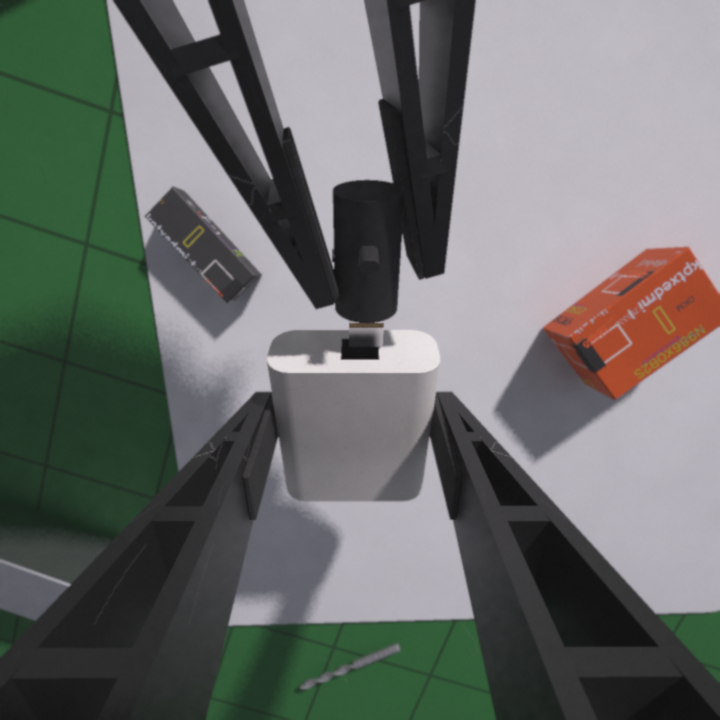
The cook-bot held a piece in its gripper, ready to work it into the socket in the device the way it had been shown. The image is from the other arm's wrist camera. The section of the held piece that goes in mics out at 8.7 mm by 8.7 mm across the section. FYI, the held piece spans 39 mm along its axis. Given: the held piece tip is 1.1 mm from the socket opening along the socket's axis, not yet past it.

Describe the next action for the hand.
Tilt the piece's back end 3.4° away from the camera, pivoting on its tip. Shift the piece 1.5 mm left and 3.9 mm towards the camera. Then push it straight in.
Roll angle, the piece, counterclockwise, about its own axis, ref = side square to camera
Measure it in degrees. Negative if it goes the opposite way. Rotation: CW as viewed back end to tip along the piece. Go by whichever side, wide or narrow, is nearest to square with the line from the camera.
2.0
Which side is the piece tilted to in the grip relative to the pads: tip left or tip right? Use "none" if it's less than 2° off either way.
Left
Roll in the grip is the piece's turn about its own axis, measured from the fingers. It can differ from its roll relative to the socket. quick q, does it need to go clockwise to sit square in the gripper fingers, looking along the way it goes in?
no
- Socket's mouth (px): (359, 348)
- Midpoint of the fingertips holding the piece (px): (375, 278)
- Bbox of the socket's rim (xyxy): [340, 338, 379, 359]
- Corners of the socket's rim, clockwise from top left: (341, 338), (378, 338), (379, 359), (340, 359)
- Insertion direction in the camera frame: [0.00, 0.80, 0.59]
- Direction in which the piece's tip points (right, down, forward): [-0.01, 0.77, 0.64]
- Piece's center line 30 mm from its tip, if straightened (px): (367, 227)
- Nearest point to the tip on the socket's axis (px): (359, 345)
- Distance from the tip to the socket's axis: 4.1 mm
